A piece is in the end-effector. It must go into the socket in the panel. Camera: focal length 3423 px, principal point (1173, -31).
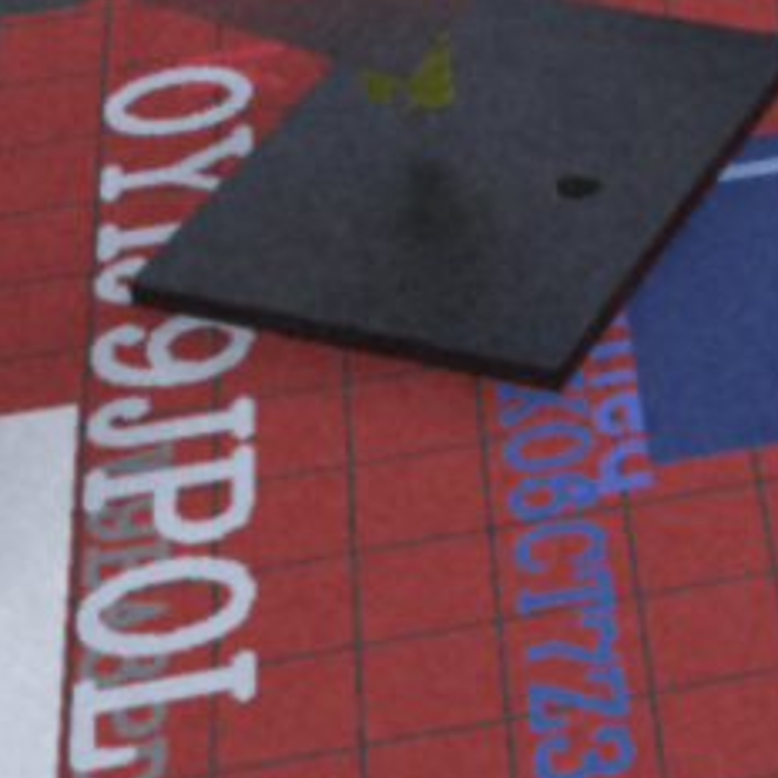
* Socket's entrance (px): (579, 185)
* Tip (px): (412, 125)
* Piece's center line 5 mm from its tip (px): (408, 93)
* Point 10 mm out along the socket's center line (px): (569, 124)
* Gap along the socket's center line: 2.9 mm
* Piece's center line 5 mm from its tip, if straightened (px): (406, 95)
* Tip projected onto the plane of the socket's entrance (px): (415, 142)
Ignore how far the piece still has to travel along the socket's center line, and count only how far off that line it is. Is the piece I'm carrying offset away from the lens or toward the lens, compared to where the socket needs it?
It's offset away from the lens.
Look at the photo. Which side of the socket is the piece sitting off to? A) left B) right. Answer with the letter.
A
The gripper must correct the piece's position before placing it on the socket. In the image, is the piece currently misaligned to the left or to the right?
To the left
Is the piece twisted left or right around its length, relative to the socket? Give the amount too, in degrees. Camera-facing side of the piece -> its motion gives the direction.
Can't tell exactly from this view: somewhere between 7.0 deg left and 25.0 deg right. I'd look again from closer, or from another side.
